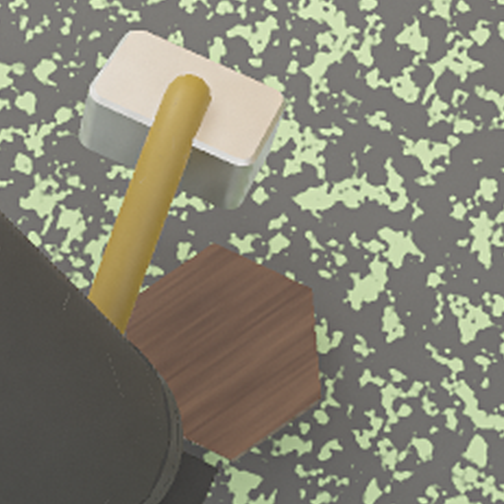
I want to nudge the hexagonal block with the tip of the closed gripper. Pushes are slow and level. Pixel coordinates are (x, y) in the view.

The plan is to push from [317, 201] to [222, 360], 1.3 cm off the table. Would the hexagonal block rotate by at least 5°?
No.
